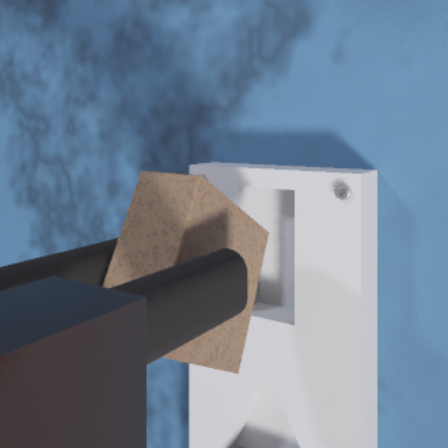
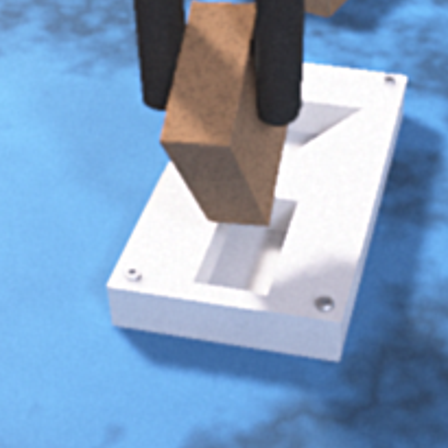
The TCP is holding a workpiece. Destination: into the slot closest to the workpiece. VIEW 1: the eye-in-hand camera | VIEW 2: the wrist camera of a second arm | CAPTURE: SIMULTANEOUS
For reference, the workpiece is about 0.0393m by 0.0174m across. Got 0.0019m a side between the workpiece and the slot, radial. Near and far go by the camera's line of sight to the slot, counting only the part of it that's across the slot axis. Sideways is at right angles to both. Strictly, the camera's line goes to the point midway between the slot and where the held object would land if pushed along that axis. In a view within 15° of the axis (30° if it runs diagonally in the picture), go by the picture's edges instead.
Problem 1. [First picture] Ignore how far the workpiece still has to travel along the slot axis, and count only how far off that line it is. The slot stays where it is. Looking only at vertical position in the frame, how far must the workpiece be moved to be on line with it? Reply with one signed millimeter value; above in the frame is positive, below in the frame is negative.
+6.7 mm

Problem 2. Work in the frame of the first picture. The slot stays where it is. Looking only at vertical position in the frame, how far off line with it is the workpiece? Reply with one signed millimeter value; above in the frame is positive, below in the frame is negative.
-6.7 mm

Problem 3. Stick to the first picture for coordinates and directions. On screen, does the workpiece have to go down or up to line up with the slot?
Up

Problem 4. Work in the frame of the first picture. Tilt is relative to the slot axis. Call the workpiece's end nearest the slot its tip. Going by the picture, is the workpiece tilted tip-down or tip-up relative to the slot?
tip-down

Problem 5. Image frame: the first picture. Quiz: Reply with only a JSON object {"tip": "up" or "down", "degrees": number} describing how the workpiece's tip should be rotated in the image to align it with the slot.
{"tip": "up", "degrees": 21}

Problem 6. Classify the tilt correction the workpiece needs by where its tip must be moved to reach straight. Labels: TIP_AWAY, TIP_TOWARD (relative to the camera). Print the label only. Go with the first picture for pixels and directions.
TIP_TOWARD
